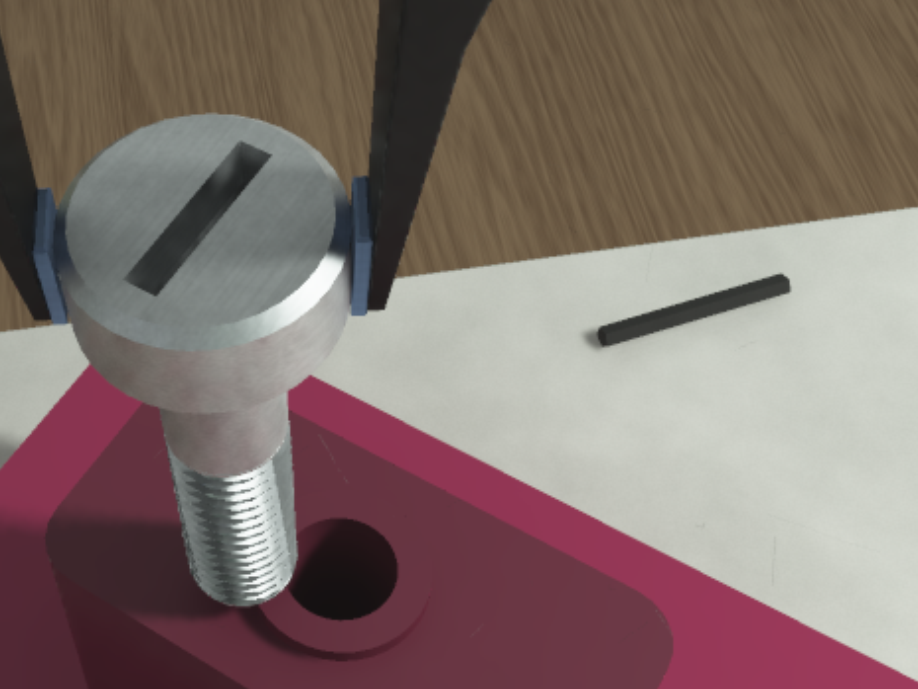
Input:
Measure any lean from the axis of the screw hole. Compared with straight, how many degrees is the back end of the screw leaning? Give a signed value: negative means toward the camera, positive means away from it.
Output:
-2°

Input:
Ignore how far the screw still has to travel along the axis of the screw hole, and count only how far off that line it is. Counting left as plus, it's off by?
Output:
17.6 mm
